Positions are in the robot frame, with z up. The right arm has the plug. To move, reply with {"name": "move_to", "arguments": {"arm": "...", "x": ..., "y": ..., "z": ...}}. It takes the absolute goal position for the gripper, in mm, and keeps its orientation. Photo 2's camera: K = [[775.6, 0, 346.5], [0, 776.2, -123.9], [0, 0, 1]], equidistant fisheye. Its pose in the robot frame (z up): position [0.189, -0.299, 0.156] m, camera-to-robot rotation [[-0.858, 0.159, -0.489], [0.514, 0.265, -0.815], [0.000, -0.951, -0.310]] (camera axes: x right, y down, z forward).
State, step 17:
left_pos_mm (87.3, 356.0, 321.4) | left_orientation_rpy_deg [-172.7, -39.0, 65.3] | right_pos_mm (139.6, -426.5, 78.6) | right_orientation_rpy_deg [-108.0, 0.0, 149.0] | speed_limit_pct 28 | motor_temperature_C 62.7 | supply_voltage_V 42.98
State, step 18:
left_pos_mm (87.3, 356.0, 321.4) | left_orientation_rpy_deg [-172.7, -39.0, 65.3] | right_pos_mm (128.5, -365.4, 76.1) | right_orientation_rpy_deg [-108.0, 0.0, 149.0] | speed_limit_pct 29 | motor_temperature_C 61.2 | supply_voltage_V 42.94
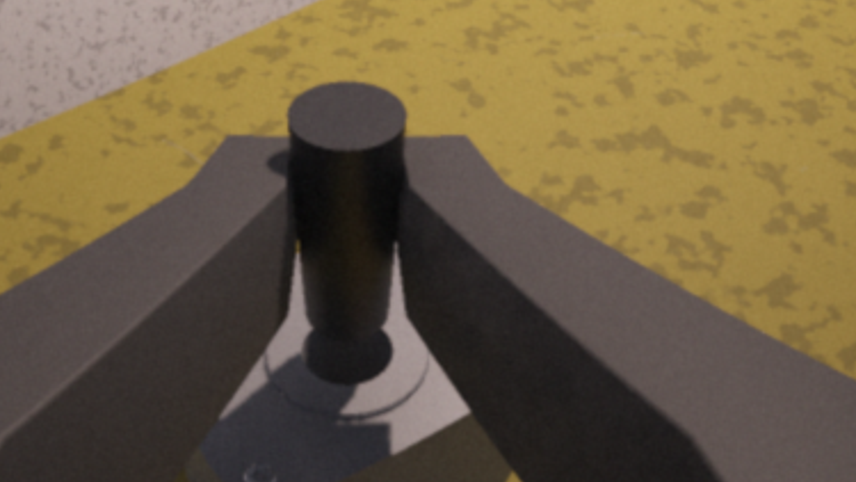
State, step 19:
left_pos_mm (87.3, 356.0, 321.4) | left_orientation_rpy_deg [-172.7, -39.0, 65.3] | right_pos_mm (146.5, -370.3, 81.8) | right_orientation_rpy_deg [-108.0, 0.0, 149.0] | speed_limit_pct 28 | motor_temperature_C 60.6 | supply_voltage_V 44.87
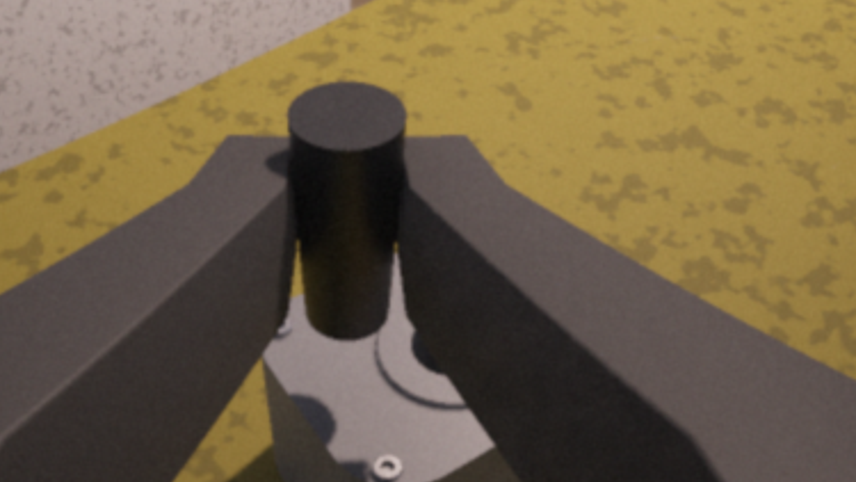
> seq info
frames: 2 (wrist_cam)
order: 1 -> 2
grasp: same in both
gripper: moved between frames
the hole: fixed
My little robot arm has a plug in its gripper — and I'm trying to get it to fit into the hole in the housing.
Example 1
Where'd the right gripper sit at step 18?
(128.5, -365.4, 76.1)
